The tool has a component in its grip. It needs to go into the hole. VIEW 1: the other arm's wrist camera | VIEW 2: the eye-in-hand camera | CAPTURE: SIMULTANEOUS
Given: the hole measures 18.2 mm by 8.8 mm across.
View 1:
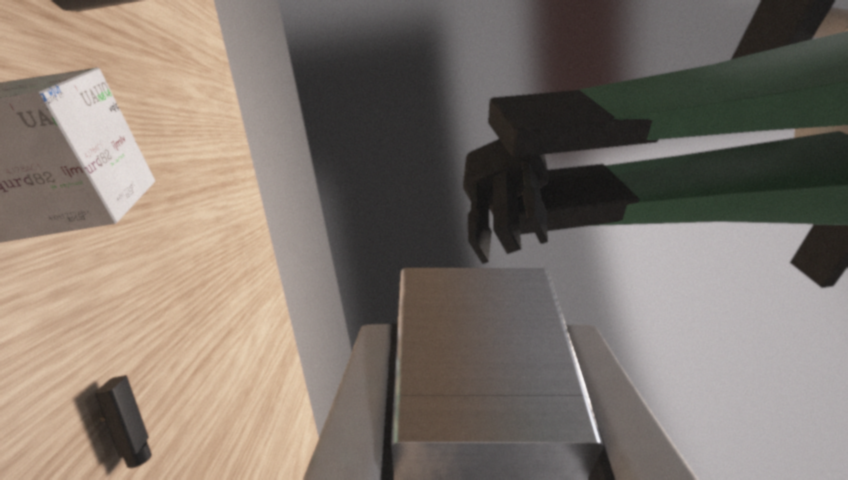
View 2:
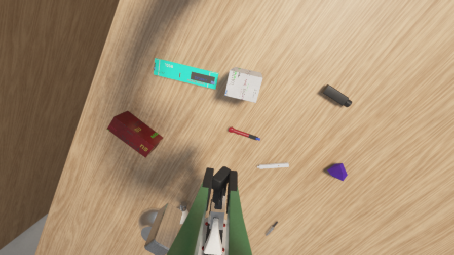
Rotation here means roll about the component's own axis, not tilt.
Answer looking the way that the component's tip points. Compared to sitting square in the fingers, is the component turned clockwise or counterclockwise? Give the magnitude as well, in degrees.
Clockwise, 29°
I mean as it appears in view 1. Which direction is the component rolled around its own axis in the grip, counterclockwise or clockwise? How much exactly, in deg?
Counterclockwise, 29°
